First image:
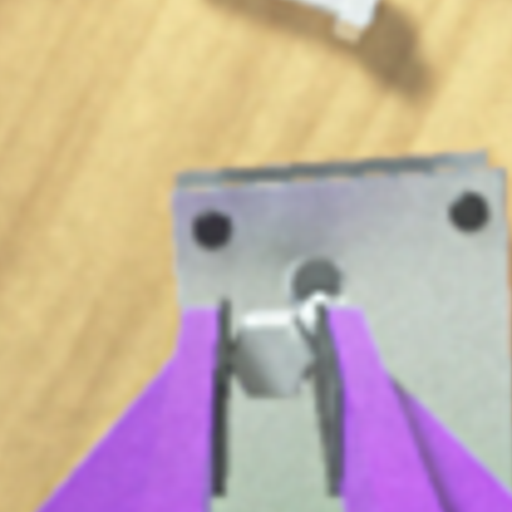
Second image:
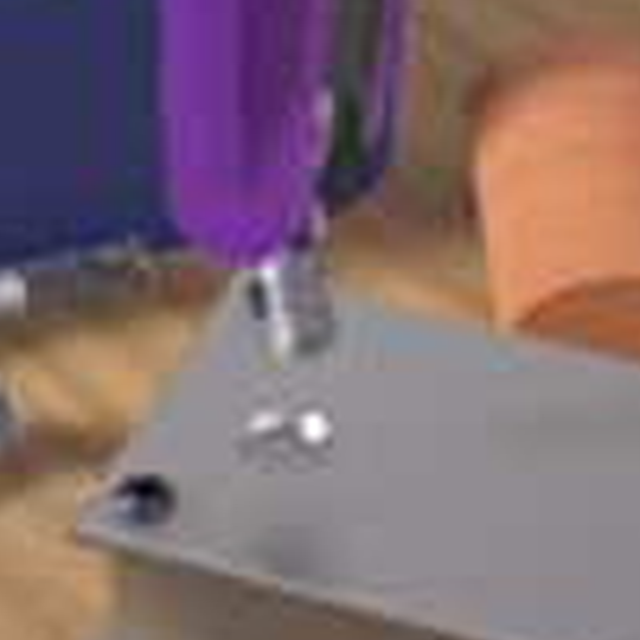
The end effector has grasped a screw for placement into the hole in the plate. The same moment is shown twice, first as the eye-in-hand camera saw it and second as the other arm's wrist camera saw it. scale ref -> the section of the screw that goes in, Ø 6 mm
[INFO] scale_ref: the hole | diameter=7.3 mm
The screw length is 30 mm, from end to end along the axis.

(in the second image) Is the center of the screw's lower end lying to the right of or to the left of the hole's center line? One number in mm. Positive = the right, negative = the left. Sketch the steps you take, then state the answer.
Tip at [307, 341], hole at [286, 441]
Gap along the axis ≈ 12.3 mm
Pushed straight in, it lands at [300, 444]
Its miss has a component of 15.0 px to the right
Scale that way ≈ 10.37 px/mm
Offset = 15.0 / 10.37 = 1.4 mm
So: 1.4

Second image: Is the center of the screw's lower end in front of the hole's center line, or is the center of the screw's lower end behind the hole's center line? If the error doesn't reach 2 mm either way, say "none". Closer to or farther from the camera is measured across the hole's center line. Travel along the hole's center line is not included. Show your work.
The second image: tip at [307, 341], hole at [286, 441]
The first image: tip at [323, 316], hole at [317, 285]
Let g be the gap along the axis, d the offset away from the second image's camera, and s the offset to the right in the second image
s ≈ 1.4 mm
In the second image it looks 9.5 mm out along the axis: 0.78 g + 0.62 d = 9.5
In the first image it looks 0.0 mm across the axis (right is positive): 0.99 d + 0.16 s = 0.0
Solving: g = 12.4 mm, d = -0.2 mm
So: none

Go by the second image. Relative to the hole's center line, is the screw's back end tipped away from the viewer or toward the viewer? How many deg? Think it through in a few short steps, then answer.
If it were straight, the screw would be seen about 54° from end-on
It's seen about 42° from end-on
Its back end leans 54 - 42 = 12° toward the viewer, so its tip points away from the viewer
So: 12° toward

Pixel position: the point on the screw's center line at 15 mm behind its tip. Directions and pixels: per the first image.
[297, 336]

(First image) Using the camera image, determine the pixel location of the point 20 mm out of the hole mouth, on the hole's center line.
[324, 319]

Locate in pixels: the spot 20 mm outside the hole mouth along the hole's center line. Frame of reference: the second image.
[296, 270]

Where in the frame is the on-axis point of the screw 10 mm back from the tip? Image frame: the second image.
[295, 267]

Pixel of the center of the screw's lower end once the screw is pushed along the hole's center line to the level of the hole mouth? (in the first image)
[319, 295]

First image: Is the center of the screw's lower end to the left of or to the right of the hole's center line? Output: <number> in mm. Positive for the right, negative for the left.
0.3
